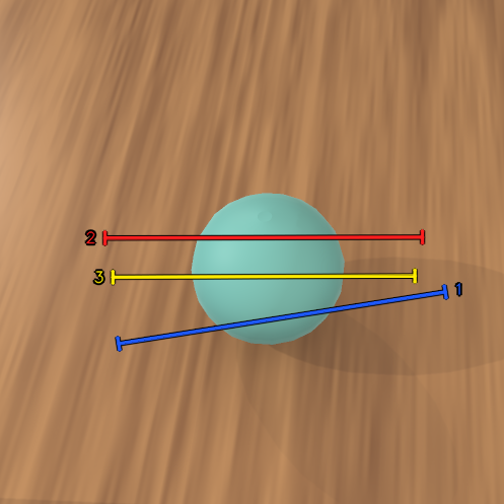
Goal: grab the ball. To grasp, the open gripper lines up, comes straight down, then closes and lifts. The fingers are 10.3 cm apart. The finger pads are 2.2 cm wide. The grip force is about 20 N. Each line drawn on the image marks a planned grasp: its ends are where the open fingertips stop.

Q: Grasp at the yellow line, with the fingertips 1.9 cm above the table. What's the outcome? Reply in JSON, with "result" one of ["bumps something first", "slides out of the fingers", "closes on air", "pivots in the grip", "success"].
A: {"result": "success"}
